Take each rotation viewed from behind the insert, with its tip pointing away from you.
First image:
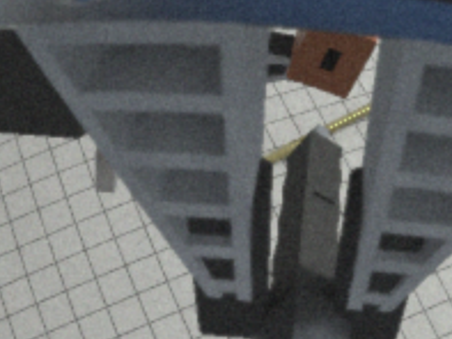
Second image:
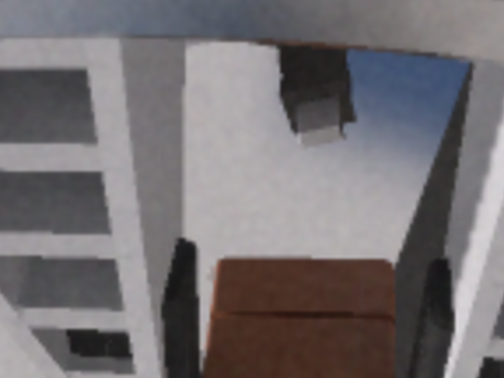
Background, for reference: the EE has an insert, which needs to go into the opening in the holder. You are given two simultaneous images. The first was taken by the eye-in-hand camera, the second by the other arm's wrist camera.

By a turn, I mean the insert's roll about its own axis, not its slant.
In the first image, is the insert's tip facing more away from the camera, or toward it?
away
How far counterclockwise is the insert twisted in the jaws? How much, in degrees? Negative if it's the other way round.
-30.3
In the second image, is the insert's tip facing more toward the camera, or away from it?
toward
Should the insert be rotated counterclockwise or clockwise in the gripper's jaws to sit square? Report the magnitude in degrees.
counterclockwise, 30.3 degrees
